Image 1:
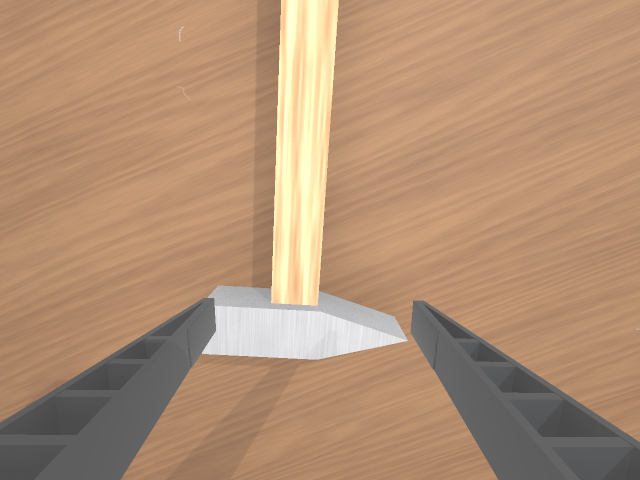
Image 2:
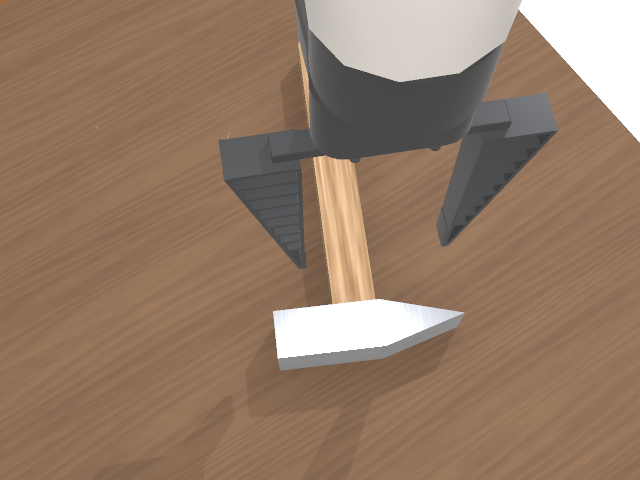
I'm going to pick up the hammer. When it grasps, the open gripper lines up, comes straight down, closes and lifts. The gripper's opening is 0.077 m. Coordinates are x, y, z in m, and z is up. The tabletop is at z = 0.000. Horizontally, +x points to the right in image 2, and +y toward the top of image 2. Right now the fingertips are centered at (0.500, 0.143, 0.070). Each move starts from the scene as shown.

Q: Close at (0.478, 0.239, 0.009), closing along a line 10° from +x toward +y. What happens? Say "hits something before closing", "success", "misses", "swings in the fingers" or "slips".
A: swings in the fingers

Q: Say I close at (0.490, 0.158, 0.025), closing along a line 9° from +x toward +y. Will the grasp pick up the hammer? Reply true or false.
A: false

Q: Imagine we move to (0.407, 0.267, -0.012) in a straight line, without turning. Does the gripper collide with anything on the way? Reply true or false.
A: true
